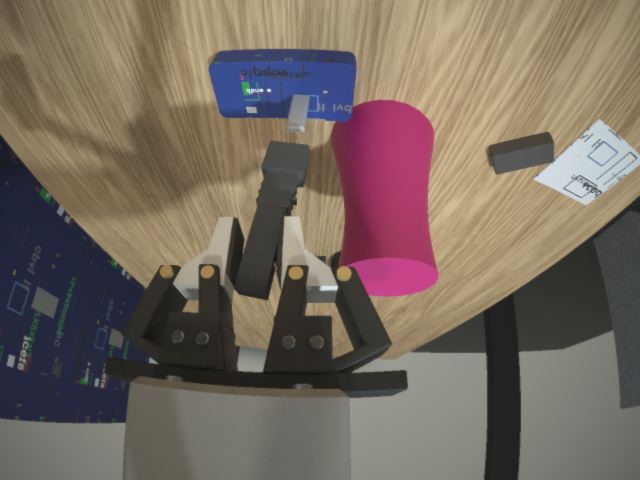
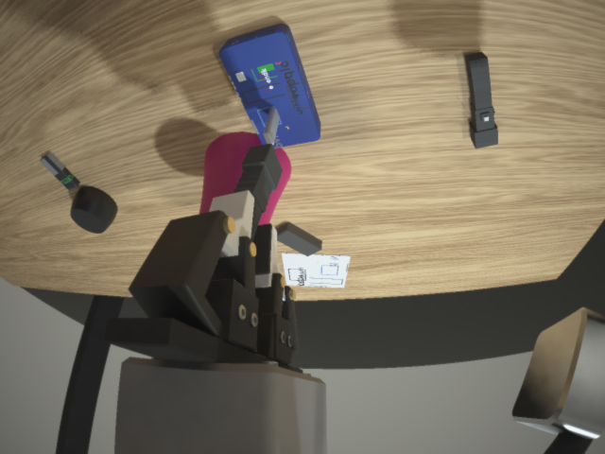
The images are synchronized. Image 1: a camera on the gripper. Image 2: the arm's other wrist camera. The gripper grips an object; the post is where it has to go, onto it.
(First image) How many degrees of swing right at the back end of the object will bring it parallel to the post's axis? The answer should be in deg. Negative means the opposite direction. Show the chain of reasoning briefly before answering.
Leading end at [290, 151]
50 mm back along its center line: [261, 254]
If it were straight, that would be at [273, 252]
The difference has a component of 11.4 px left
At about 2.7 px/mm, that's 11.4 / 2.7 = 4.2 mm
Its back end leans asin(4.2 / 50) = 5° that way, so its leading end points right
Final answer: 5
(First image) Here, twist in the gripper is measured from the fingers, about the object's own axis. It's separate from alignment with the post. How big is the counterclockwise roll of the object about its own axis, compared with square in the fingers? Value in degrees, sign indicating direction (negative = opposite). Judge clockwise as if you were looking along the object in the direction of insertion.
1
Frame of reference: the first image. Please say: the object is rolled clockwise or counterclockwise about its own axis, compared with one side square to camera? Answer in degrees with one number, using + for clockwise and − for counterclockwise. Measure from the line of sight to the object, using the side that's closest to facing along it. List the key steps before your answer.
Across its leading end, its midline runs from [271, 148] to [309, 153]
Square to the camera, that would run from [271, 145] to [309, 156]
So it's rolled about 14° counterclockwise
Final answer: -14
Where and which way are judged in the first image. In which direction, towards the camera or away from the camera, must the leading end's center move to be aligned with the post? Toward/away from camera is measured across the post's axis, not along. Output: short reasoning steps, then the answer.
The first image: leading end at [290, 151], post at [294, 130]
The second image: leading end at [266, 158], post at [268, 140]
Let g be the gap along the axis, d the offset away from the first image's camera, and s the offset to the right in the first image
s ≈ -0.3 mm
In the first image it looks 9.5 mm out along the axis: 0.69 g + 0.73 d = 9.5
In the second image it looks 1.2 mm across the axis (right is positive): -0.94 d + 0.35 s = 1.2
Solving: g = 15.2 mm, d = -1.4 mm
Final answer: Away
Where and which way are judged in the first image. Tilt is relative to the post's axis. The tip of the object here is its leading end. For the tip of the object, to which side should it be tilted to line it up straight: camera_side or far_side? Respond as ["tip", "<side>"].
["tip", "far_side"]
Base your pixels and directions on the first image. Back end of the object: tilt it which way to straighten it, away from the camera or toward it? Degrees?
Toward the camera, 5°
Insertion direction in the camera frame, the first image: [0.09, -0.88, 0.46]
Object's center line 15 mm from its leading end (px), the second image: [258, 178]
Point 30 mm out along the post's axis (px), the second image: [259, 180]
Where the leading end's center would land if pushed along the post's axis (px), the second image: [270, 139]
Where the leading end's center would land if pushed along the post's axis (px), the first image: [294, 128]
